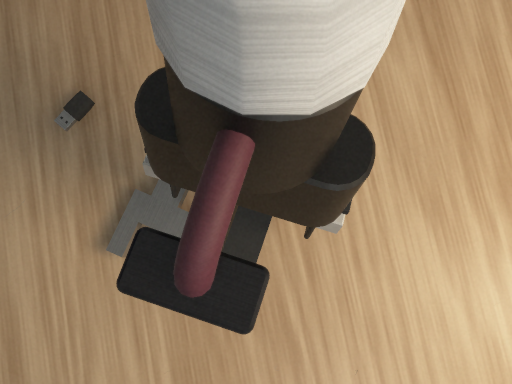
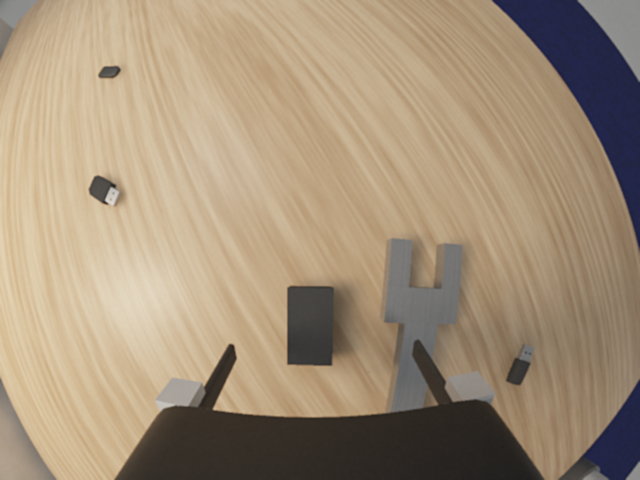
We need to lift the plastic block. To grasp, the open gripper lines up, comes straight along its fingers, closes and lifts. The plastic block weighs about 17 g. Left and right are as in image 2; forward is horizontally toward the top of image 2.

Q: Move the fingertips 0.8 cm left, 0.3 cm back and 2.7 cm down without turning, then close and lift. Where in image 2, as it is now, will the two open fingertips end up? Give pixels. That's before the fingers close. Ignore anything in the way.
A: [237, 341] and [385, 340]

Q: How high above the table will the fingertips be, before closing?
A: 0.6 cm

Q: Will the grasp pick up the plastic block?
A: Yes
